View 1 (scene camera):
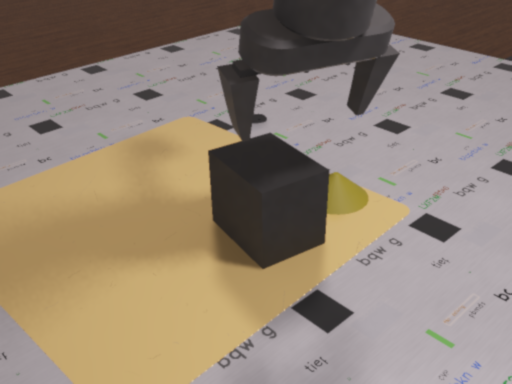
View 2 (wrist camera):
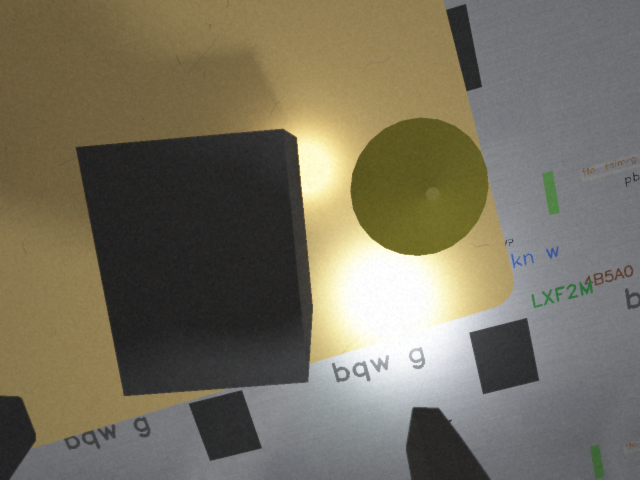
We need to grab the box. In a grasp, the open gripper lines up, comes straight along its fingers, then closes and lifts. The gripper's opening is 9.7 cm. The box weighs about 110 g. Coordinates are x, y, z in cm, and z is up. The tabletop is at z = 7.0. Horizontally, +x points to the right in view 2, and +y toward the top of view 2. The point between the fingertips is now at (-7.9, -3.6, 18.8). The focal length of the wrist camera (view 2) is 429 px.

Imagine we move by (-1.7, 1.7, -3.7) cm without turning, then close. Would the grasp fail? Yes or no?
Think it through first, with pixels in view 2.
Open fingertips: (48, 303) and (339, 311)
Their height above the table: 8.1 cm
Way in: clear.
Between the pads: nothing. They close 0.3 cm short of it.
Answer: Yes

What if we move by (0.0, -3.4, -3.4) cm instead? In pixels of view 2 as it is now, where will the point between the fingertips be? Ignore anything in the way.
(246, 449)

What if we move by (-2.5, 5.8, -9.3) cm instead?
(206, 174)
